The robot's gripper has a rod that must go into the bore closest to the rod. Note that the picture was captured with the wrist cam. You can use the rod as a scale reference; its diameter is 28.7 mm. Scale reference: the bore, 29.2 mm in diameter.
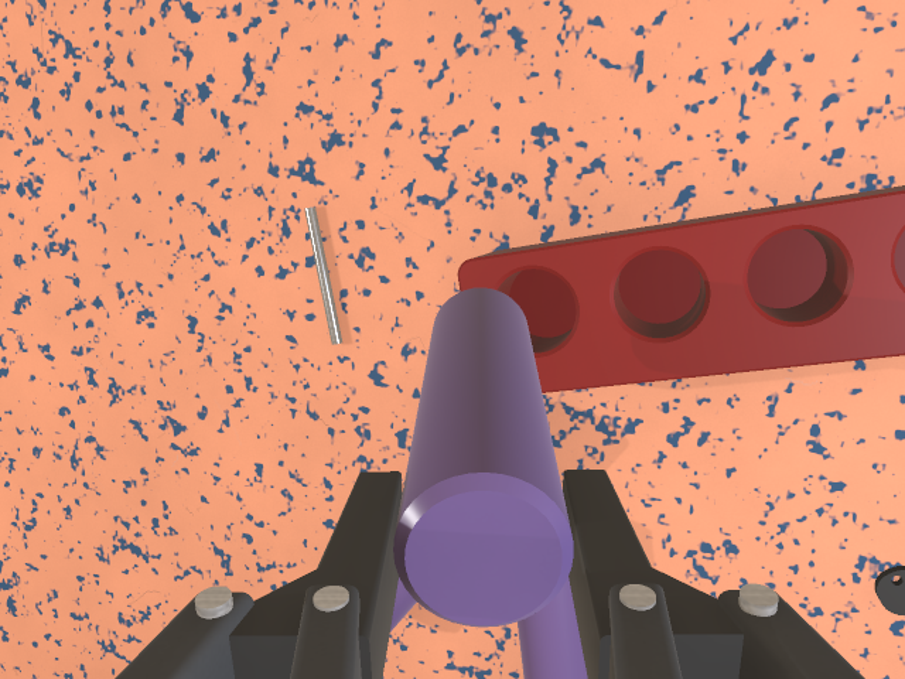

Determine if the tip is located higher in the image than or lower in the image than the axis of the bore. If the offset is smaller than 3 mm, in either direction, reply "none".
none
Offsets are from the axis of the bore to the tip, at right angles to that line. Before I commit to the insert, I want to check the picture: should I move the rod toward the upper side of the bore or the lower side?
Move it toward the upper side in the picture.
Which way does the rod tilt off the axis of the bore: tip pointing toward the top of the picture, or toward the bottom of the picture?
Up
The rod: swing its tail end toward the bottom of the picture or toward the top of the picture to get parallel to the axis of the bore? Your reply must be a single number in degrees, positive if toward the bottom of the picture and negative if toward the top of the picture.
-8
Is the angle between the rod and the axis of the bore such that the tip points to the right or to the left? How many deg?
13° left
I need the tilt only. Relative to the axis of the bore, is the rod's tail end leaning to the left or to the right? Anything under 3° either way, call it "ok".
Right
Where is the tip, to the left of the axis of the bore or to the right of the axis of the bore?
Left
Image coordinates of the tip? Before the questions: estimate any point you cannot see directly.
(480,332)
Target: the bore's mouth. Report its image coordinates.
(532,312)
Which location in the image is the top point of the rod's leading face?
(480,292)
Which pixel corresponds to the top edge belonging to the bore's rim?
(533,269)
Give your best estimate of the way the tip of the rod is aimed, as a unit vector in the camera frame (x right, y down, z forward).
[0.02, -0.32, 0.95]
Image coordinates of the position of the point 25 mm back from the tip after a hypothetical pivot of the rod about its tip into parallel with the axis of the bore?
(459,347)
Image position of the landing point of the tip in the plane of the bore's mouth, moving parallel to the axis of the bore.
(503,315)
